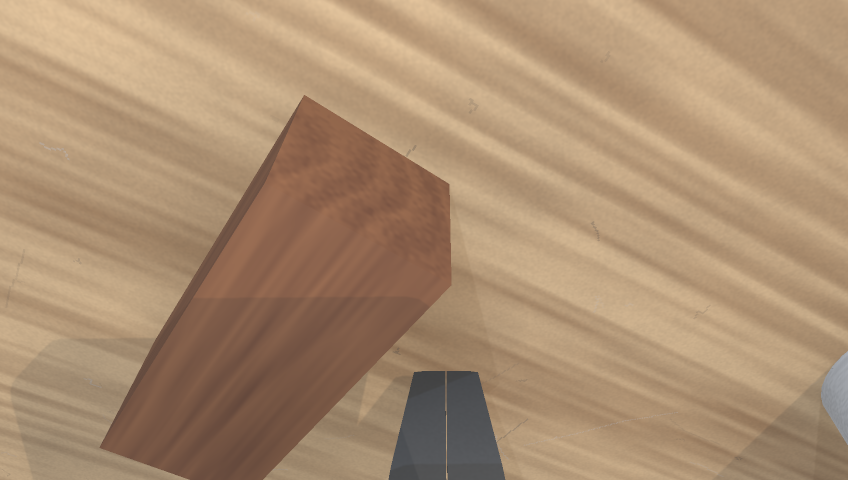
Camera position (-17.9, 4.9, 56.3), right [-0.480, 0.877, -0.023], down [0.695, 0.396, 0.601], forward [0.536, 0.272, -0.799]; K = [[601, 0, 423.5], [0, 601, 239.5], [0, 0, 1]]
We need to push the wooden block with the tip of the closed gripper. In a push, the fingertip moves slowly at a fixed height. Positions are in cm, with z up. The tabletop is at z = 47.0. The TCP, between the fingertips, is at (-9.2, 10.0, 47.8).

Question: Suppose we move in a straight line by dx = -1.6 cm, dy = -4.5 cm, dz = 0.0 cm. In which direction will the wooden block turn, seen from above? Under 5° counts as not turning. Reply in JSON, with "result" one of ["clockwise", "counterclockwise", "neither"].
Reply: {"result": "counterclockwise"}

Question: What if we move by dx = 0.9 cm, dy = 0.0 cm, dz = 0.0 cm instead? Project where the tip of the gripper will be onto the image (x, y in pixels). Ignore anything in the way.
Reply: (425, 400)
